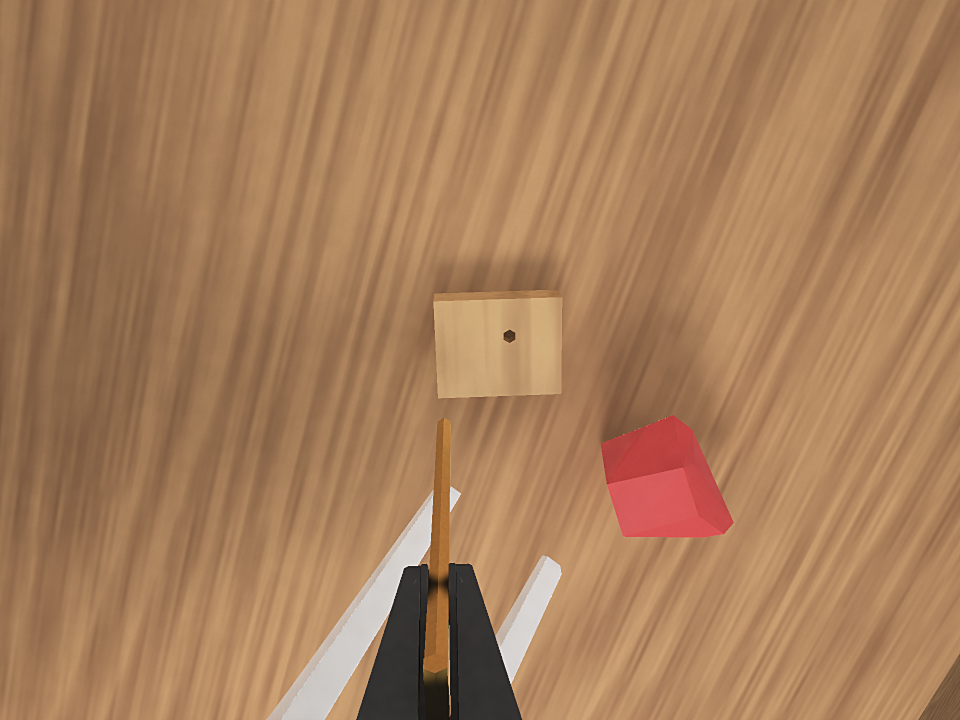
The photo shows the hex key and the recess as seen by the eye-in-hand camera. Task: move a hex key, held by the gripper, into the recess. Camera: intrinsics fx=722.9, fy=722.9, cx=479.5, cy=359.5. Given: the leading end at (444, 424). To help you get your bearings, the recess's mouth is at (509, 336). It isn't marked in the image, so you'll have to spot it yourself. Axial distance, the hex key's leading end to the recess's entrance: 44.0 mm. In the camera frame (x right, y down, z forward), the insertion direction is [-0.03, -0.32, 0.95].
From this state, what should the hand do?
Shift the hex key 19.6 mm to the right and 7.0 mm toward the viewer. Then slide it straight in.
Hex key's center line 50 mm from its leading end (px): (440, 537)
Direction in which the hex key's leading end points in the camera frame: [-0.03, -0.31, 0.95]
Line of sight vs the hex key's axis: 23 degrees
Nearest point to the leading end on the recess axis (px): (522, 389)
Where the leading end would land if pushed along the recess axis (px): (446, 365)
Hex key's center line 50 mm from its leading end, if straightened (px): (440, 538)
